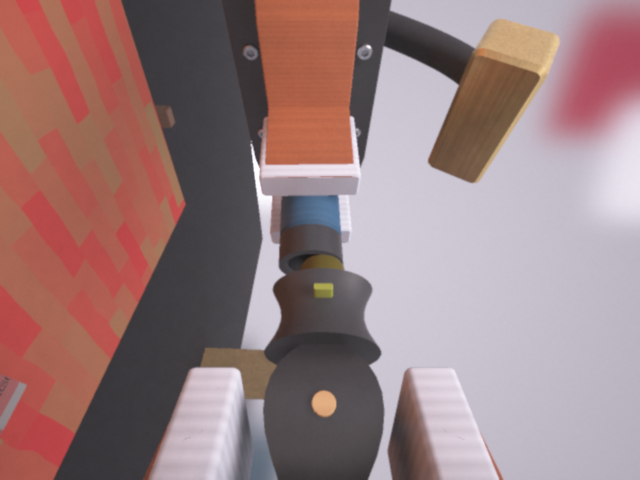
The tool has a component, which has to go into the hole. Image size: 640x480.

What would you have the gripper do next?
Swing the component's tail end 16 degrees away from the camera, pivoting on its tip. Move the component 2.9 mm left and 6.4 mm away from the camera. Then push it straight in.

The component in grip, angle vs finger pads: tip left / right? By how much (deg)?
Right, 1 degree
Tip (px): (322, 269)
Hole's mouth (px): (311, 266)
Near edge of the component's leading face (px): (322, 254)
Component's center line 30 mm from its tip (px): (322, 394)
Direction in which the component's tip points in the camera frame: [0.00, -0.68, 0.73]
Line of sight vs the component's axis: 48 degrees
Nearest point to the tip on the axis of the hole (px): (311, 280)
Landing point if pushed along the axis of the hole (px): (321, 254)
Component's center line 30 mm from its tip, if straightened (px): (327, 405)
